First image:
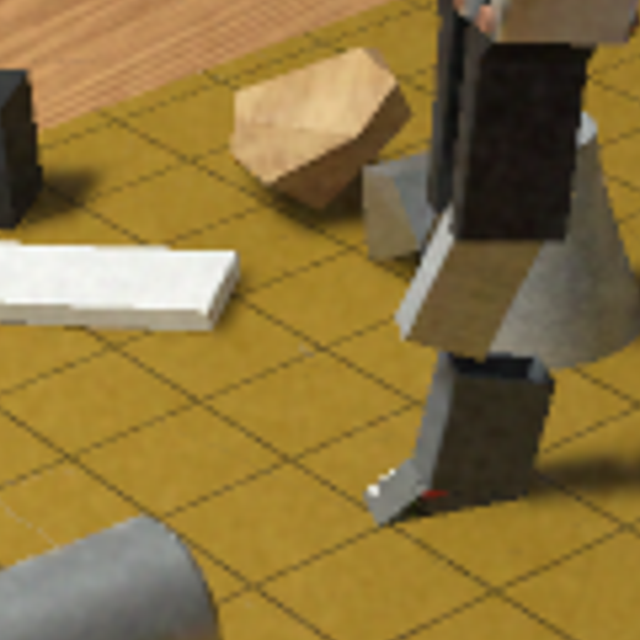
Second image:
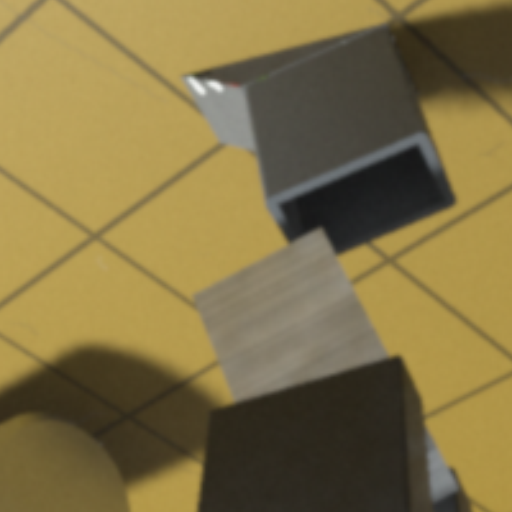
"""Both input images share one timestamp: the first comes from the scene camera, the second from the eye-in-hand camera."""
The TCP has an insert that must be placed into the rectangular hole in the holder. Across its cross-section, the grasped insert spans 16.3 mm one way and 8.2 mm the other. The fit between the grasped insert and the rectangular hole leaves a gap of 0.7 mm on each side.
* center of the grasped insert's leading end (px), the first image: [439, 338]
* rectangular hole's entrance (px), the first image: [497, 365]
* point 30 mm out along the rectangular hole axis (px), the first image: [535, 220]
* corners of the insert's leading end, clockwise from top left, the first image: [395, 316], [474, 336], [483, 361], [403, 340]
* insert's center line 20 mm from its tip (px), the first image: [483, 250]
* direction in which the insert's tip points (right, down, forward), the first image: [-0.36, 0.81, 0.45]
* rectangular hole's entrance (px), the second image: [362, 202]
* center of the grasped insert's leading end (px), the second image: [269, 282]
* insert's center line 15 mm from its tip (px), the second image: [312, 375]
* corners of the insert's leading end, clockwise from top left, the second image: [191, 295], [321, 227], [343, 271], [219, 336]
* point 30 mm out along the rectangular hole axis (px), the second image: [415, 385]
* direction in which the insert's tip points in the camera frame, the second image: [-0.37, -0.62, 0.70]
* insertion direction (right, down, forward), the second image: [-0.19, -0.60, 0.78]
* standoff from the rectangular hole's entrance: 5.2 mm
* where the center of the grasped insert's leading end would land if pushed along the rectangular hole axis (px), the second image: [264, 254]
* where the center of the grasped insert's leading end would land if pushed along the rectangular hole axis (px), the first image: [433, 363]

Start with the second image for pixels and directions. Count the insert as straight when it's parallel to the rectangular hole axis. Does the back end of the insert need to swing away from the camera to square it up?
No

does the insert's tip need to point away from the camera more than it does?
yes

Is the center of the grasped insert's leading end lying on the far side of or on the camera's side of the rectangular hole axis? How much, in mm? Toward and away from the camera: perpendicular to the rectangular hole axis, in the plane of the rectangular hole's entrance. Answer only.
far side, 4.2 mm

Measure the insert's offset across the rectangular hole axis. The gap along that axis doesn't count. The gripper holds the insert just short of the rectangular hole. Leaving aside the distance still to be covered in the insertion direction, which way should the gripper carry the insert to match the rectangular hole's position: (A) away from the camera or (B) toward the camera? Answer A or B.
B

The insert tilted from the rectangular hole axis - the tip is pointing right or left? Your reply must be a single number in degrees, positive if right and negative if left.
-10

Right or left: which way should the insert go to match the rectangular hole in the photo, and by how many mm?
Right, 12.6 mm

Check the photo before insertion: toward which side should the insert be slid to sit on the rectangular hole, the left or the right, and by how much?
The right, 12.6 mm

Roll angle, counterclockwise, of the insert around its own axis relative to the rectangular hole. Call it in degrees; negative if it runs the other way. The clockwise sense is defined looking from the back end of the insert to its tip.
-2

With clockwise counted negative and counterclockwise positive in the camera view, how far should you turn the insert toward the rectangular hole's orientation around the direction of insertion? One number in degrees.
+2°
